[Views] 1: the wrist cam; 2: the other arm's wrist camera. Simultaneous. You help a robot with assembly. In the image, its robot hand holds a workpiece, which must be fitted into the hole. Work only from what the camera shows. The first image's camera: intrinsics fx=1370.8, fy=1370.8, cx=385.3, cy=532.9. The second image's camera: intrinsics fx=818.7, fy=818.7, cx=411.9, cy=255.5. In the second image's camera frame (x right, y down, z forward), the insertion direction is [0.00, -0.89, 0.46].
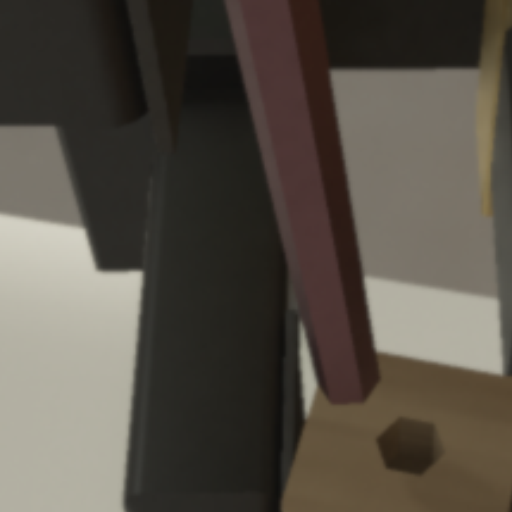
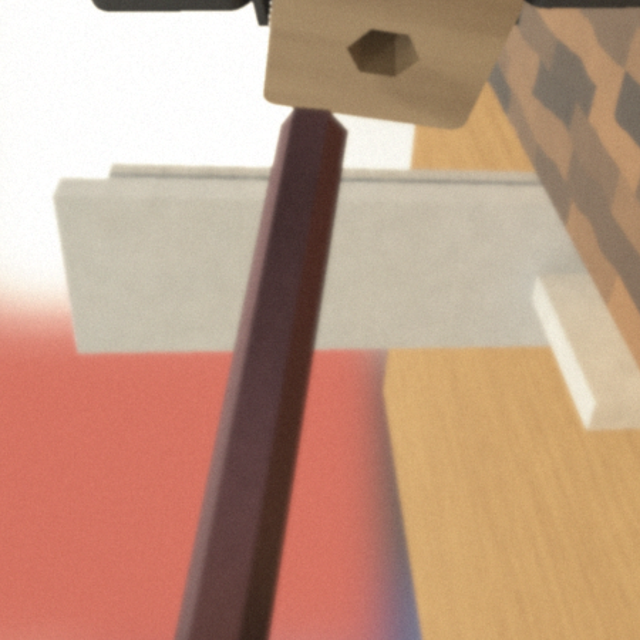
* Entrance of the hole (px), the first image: [410, 445]
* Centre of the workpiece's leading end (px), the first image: [348, 382]
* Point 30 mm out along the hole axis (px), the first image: [418, 186]
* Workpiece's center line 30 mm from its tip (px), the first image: [286, 73]
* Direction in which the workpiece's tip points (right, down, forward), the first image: [0.09, 0.47, 0.88]
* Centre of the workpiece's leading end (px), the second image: [314, 124]
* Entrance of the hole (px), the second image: [383, 53]
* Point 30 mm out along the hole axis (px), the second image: [376, 450]
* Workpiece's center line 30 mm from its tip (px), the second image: [232, 578]
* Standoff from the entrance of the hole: 7.3 mm
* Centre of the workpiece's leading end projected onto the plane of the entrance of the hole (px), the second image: [320, 43]
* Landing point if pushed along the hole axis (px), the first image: [350, 434]
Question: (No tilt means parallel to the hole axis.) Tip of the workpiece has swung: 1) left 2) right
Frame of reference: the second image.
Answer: 2
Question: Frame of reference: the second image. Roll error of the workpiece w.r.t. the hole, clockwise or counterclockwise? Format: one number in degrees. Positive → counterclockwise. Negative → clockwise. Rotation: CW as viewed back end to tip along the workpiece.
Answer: 12
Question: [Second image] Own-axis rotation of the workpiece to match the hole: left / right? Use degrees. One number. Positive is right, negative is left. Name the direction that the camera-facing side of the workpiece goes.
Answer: 12
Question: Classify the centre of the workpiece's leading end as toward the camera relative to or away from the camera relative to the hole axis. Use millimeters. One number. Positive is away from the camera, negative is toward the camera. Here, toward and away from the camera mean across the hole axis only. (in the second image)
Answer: -0.7
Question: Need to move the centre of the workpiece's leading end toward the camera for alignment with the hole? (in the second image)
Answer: No
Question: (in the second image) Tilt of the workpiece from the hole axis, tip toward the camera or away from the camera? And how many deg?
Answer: Away, 1 degree
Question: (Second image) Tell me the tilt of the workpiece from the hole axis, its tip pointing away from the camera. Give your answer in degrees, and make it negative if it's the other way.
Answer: 1
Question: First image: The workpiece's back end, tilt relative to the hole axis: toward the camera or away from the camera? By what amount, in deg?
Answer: Away, 1 degree
